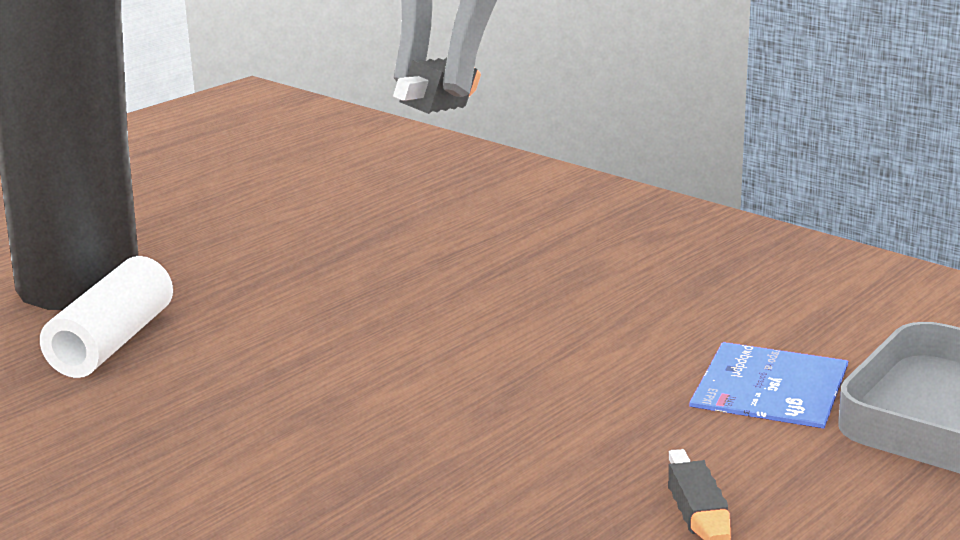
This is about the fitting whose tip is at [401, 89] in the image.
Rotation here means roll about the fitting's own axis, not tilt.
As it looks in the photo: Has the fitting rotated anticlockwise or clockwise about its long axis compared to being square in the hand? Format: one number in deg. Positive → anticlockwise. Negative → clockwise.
-15
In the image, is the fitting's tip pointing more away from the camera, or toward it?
Toward
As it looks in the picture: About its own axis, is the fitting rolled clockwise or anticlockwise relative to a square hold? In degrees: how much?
Clockwise, 15°
